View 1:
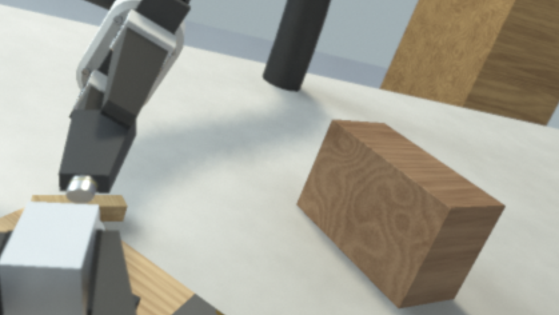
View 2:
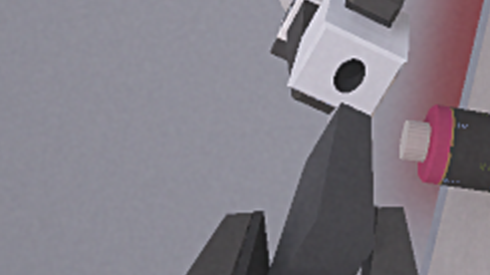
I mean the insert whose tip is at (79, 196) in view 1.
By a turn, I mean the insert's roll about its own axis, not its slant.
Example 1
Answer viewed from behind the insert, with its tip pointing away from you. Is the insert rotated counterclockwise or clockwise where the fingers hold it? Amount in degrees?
31° clockwise

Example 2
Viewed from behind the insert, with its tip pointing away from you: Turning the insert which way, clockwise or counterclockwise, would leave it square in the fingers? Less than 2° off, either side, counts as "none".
Counterclockwise
